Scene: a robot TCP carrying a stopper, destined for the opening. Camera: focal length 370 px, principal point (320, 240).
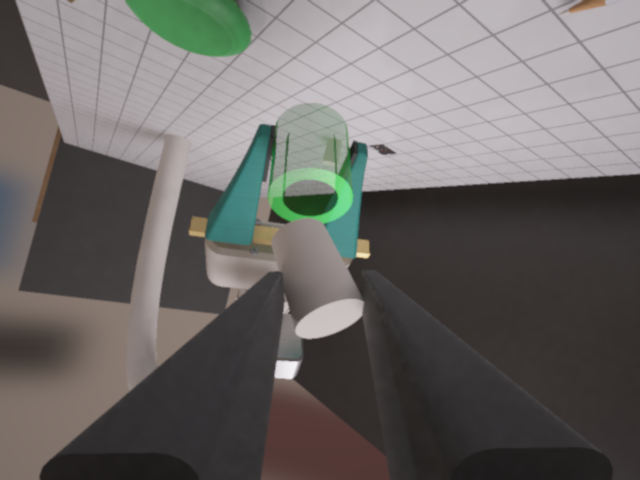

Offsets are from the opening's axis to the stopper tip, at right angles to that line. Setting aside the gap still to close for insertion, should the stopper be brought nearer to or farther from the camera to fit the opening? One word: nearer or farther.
farther
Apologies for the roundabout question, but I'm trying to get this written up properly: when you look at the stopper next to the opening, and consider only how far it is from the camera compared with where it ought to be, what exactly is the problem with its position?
It's too close to the camera
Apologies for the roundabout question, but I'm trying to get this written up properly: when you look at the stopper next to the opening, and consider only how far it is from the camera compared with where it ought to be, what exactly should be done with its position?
Move it farther from the camera
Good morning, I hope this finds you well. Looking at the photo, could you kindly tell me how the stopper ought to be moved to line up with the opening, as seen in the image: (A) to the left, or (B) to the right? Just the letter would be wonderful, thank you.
B
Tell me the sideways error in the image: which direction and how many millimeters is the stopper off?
Left, 4 mm
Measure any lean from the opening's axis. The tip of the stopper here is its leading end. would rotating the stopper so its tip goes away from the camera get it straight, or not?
no
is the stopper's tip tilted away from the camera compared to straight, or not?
yes
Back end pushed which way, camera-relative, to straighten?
Away from the camera.
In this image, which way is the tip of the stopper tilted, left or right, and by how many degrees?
Left, 19.0 degrees
